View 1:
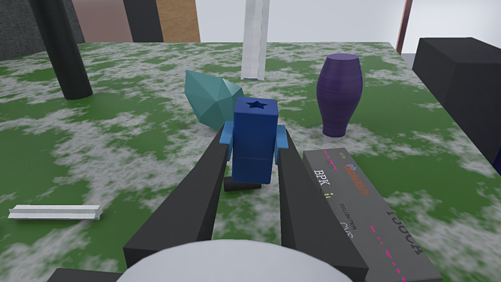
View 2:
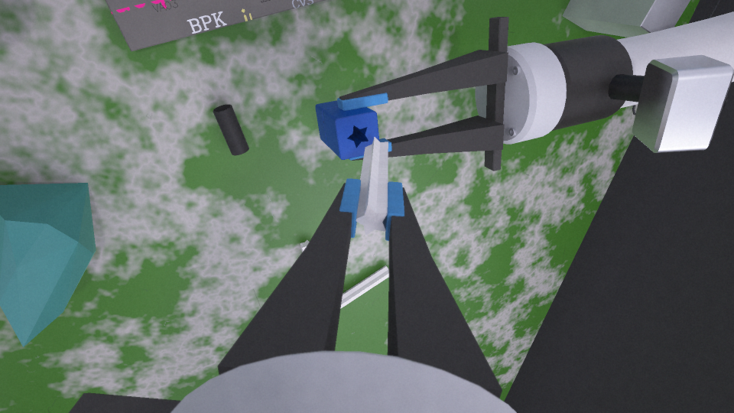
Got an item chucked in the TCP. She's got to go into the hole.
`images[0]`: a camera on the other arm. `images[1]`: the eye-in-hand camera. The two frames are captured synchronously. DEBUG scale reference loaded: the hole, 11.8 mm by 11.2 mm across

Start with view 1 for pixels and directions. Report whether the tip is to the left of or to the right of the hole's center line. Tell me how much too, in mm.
3.4 mm left
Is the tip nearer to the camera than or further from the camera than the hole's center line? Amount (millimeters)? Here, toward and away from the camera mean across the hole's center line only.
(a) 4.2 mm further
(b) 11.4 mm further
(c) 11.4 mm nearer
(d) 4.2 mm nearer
d
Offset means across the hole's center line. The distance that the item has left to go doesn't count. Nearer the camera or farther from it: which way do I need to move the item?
Farther from it.
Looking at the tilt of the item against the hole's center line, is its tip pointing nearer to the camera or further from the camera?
nearer
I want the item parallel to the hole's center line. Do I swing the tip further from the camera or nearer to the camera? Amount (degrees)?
23.3 deg further
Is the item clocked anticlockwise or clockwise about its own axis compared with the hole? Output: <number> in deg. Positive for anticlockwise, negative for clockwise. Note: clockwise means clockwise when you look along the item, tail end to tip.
-9.4
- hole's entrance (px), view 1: (256, 104)
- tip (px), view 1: (251, 79)
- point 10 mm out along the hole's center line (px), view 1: (258, 85)
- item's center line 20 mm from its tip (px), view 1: (254, 34)
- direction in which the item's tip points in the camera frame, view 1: [-0.07, 0.99, 0.09]
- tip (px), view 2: (377, 148)
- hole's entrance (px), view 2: (358, 136)
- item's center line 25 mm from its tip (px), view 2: (376, 168)
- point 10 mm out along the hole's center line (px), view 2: (365, 141)
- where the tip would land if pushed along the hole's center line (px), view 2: (367, 140)
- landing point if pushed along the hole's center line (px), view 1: (249, 107)
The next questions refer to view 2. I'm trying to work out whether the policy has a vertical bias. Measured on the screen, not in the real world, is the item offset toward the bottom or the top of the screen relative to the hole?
Bottom
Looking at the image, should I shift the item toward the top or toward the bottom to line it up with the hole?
Shift it toward the top of the image.
